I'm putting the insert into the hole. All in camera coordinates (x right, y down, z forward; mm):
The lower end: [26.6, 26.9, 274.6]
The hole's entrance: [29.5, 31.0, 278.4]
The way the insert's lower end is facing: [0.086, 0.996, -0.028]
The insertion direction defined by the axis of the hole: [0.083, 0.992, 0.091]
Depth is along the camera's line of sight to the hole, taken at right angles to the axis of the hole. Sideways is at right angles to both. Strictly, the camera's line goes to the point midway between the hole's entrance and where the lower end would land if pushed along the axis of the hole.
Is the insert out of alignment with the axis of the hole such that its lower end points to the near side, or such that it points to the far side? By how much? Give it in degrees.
7 deg to the near side
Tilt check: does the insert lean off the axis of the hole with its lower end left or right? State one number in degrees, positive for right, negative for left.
1
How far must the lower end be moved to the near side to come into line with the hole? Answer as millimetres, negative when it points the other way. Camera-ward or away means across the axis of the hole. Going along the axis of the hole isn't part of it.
-3.7
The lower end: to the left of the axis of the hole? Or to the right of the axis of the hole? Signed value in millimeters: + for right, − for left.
-2.2
